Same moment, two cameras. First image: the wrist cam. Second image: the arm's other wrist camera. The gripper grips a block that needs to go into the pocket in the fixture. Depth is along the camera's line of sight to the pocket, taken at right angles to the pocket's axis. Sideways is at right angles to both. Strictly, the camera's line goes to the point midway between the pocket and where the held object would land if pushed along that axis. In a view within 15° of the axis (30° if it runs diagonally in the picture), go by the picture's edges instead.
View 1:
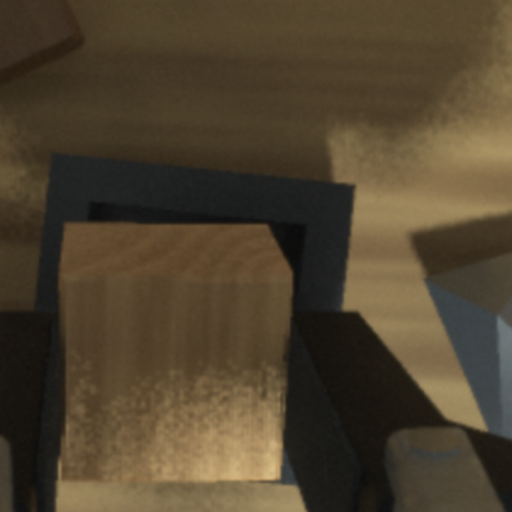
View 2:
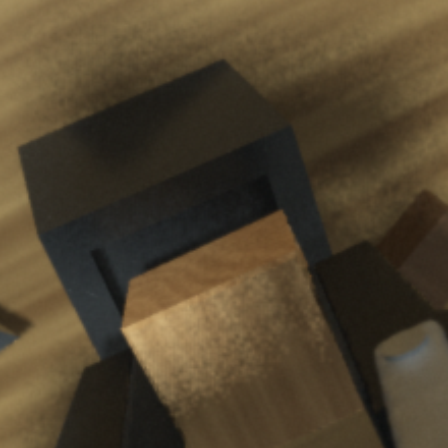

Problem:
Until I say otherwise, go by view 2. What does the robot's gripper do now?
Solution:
Swing the block's tail end 7.7° right and 16.5° away from the camera, pivoting on its leading end. Roll it 4.9° clockwise, as seen from its tail end. Shift the block 2 mm left. Then push it straight in.
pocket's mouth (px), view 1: (185, 321)
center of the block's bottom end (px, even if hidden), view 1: (163, 317)
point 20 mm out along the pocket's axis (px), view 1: (174, 334)
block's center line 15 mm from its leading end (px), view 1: (171, 363)
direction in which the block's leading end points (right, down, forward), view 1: [-0.04, -0.20, 0.98]
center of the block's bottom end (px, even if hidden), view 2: (240, 314)
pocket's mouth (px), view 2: (209, 287)
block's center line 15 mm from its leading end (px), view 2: (246, 353)
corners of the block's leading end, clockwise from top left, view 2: (136, 280), (279, 214), (341, 345), (204, 406)
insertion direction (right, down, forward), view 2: [-0.29, -0.37, 0.88]
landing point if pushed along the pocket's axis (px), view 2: (224, 286)
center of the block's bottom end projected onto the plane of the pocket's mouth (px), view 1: (169, 312)
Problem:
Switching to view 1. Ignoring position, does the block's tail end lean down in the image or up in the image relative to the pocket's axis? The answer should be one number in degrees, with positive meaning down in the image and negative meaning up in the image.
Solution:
16.4
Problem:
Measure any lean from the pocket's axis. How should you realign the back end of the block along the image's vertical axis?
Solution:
Tilt it up
